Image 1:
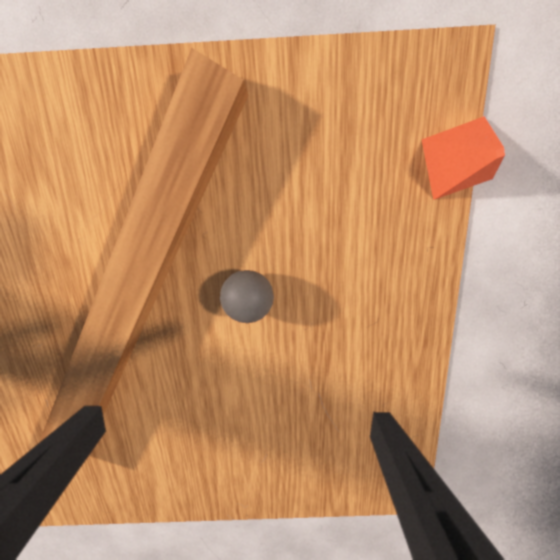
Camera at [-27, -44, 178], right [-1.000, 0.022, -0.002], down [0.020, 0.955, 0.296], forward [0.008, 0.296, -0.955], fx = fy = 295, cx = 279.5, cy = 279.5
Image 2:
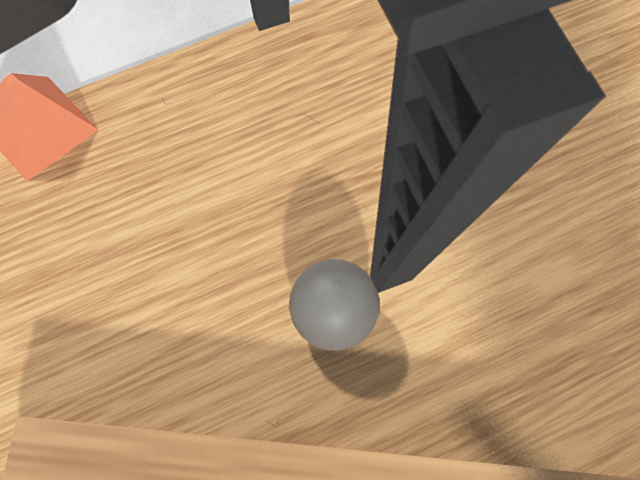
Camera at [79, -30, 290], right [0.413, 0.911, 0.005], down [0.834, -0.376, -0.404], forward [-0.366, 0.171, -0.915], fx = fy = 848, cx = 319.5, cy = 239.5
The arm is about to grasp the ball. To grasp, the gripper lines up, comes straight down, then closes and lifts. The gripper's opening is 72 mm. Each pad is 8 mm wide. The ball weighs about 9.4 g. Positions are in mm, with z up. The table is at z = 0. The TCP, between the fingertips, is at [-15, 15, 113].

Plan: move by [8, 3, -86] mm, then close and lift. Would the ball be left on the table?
Yes

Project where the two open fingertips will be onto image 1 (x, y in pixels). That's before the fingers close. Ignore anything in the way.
[179, 307] and [310, 310]

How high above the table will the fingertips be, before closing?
28 mm
